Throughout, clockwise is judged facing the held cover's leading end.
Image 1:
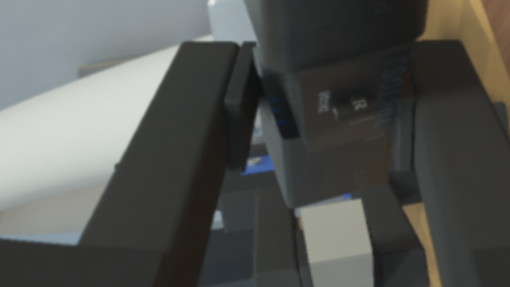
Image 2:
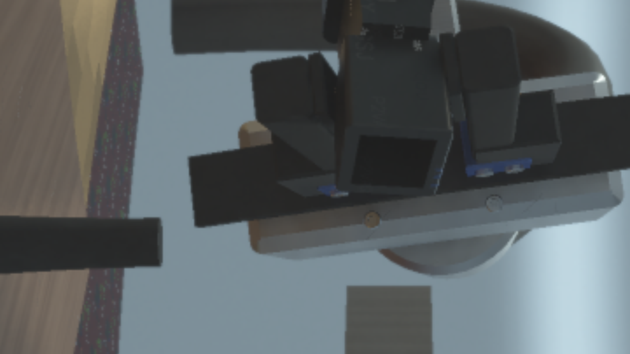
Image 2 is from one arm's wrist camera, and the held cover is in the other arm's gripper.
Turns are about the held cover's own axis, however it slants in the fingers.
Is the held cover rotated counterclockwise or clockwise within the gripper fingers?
clockwise
